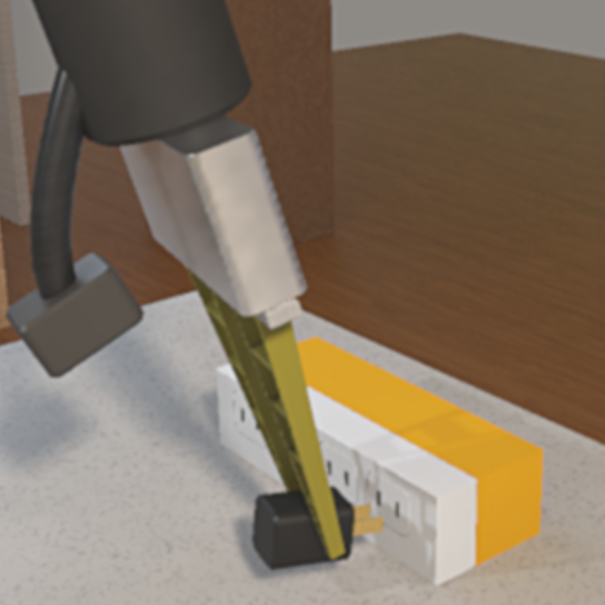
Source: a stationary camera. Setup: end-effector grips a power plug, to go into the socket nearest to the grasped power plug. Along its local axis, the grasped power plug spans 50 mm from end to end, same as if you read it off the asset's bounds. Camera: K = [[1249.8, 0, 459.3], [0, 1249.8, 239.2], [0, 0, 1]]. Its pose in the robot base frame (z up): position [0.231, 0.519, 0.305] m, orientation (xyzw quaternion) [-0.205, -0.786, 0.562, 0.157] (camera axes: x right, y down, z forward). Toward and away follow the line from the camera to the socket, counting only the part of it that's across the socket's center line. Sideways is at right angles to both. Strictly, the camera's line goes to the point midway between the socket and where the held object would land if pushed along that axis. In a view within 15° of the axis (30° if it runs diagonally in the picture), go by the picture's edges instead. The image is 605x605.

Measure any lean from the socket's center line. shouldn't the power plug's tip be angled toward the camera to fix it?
no
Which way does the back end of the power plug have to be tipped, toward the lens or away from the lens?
Toward the lens
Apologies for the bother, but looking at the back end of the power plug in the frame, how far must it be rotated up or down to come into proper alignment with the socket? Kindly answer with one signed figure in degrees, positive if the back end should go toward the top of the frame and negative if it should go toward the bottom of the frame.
-15°
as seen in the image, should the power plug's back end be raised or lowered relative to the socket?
it should be lowered.
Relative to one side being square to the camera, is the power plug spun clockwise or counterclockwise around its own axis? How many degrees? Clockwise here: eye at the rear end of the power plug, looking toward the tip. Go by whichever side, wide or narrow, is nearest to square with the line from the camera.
27 degrees clockwise
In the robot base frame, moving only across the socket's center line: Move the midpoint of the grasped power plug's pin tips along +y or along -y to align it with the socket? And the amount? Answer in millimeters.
5.0 mm -y
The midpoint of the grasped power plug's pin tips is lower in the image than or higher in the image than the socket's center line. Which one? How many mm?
3.4 mm lower
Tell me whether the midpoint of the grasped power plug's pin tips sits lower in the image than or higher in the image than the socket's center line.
Lower
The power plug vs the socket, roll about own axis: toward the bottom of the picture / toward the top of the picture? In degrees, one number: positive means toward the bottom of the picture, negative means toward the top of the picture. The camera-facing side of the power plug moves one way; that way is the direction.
-2
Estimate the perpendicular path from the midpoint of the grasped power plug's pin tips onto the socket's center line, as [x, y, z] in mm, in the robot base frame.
[1.1, -5.0, 0.3]
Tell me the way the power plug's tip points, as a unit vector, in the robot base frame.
[-0.99, 0.04, -0.13]
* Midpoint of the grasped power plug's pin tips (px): (376, 517)
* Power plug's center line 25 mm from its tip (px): (321, 524)
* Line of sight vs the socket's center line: 57 degrees
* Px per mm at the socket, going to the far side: 1.3
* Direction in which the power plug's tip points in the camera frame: [0.88, -0.01, 0.48]
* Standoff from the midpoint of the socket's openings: 10.4 mm
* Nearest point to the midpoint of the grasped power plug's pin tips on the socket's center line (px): (369, 512)
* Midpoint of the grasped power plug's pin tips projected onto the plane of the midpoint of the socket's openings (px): (395, 509)
